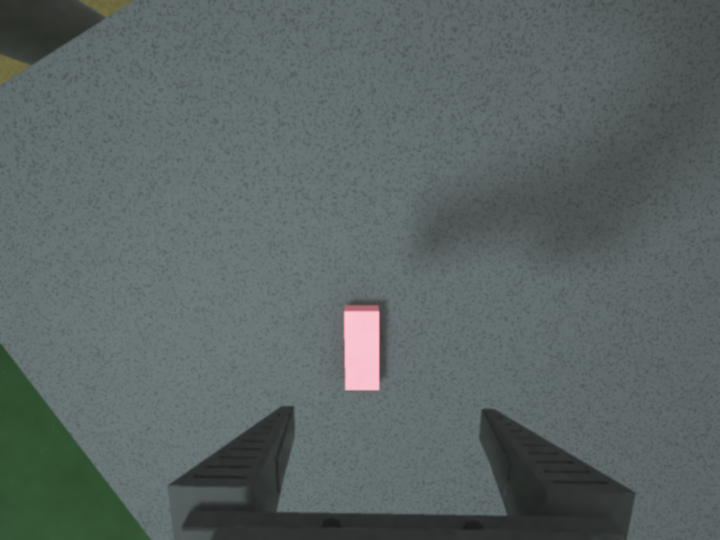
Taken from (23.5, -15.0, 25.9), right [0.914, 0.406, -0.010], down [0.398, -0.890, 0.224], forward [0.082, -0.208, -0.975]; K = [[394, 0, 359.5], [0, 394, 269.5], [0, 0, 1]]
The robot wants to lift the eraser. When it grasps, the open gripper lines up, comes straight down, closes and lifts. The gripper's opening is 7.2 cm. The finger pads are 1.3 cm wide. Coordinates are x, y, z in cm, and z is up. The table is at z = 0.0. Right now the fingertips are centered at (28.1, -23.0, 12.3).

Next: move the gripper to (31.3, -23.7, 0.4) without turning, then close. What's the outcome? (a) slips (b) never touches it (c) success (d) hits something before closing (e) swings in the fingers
d
